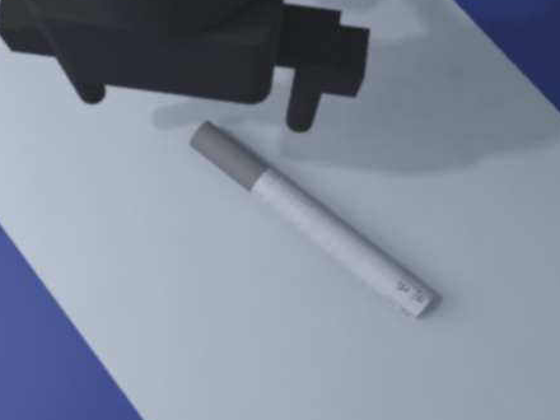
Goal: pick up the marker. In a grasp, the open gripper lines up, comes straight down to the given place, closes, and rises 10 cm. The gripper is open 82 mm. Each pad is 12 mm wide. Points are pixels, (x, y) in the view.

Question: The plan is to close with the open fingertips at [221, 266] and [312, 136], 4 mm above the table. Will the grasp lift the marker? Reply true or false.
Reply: true
